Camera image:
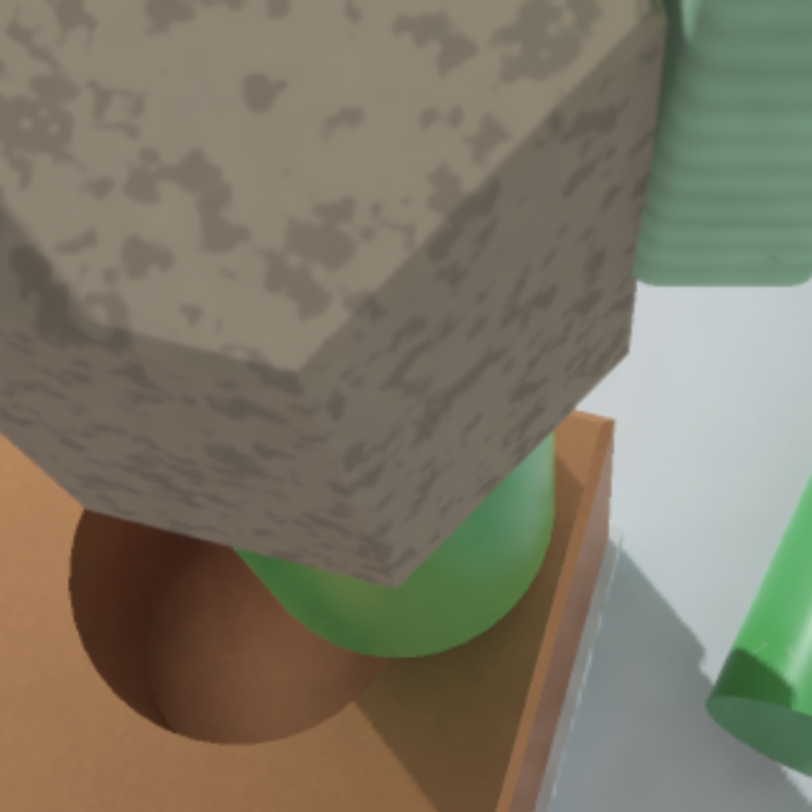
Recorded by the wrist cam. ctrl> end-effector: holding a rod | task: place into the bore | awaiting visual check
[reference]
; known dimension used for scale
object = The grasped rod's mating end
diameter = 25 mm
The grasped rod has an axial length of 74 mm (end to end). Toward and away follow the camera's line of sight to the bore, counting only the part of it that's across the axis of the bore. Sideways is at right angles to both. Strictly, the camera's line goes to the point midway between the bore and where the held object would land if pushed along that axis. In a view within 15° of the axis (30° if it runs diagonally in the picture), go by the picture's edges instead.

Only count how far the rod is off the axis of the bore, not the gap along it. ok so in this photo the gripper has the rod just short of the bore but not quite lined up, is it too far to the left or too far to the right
too far to the right

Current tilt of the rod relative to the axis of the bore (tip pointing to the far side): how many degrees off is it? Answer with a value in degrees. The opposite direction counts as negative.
3.3

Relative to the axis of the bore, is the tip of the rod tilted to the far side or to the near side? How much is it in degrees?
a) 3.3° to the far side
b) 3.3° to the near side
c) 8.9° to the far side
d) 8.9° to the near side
a

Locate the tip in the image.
[399, 502]

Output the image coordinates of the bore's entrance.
[240, 571]

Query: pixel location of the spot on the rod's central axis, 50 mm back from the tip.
[293, 224]

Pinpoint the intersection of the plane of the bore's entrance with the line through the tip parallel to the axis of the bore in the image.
[400, 507]

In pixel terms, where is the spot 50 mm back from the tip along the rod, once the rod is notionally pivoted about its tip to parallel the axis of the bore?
[282, 165]
